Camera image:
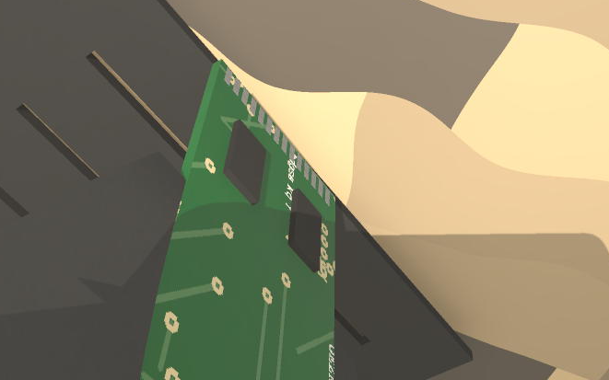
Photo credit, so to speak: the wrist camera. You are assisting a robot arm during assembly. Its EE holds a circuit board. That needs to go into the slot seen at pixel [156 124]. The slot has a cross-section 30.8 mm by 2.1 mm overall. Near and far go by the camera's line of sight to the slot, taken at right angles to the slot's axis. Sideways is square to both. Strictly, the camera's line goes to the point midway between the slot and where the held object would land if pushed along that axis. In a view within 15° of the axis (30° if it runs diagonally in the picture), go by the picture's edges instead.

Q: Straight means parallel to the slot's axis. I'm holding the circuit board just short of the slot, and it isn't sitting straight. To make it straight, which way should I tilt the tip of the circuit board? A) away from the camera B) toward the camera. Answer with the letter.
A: A
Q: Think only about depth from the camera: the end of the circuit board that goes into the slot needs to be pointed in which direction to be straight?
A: Away from the camera
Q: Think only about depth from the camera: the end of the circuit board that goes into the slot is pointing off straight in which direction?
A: Toward the camera
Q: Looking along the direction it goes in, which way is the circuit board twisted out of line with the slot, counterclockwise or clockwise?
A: It's twisted 4° clockwise out of line.
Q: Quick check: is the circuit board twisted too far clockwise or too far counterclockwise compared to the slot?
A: clockwise
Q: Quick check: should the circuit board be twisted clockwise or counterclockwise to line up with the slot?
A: counterclockwise
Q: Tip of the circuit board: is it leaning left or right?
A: Left.
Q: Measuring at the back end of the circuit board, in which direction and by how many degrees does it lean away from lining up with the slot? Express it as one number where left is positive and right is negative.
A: -5°
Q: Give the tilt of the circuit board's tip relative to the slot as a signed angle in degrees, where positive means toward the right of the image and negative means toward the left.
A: -5°
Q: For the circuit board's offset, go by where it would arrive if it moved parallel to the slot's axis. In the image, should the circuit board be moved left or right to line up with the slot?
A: Left
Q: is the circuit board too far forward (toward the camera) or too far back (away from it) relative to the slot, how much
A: too far forward, 11 mm
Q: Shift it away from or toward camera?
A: Away
